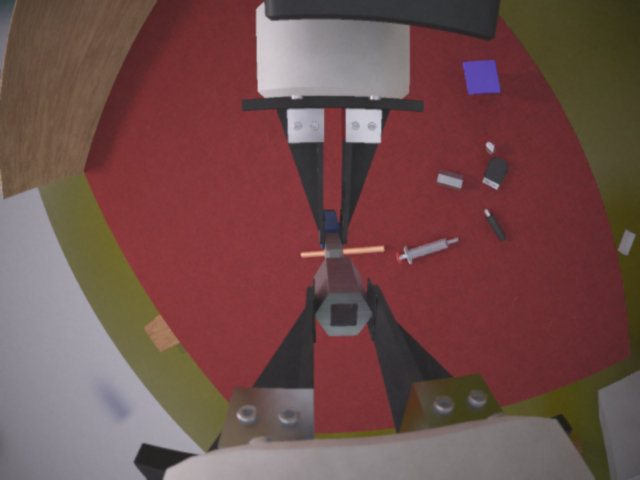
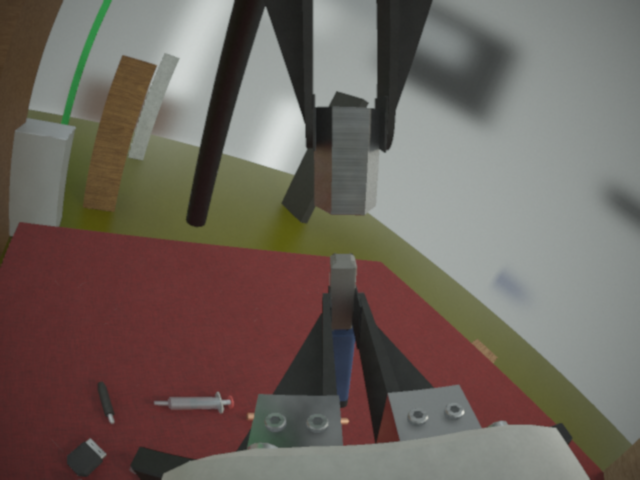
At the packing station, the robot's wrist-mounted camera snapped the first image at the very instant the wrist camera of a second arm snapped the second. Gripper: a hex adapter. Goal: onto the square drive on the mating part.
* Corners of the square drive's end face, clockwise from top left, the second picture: (332, 252), (352, 252), (354, 262), (333, 262)
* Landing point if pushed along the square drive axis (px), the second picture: (343, 257)
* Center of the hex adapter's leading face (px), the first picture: (337, 275)
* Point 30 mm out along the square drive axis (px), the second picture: (346, 178)
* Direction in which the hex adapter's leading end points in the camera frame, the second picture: [0.00, 0.90, 0.44]
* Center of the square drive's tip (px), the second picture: (343, 257)
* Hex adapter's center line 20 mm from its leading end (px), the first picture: (340, 296)
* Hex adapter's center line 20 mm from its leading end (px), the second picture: (347, 148)
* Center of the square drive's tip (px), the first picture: (334, 259)
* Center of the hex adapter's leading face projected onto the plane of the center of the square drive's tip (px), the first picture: (334, 259)
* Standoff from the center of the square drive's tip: 20.0 mm
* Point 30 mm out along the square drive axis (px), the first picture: (339, 285)
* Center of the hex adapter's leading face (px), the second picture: (345, 206)
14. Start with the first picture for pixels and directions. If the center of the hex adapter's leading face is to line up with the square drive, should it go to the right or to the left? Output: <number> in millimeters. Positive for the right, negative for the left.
0.0
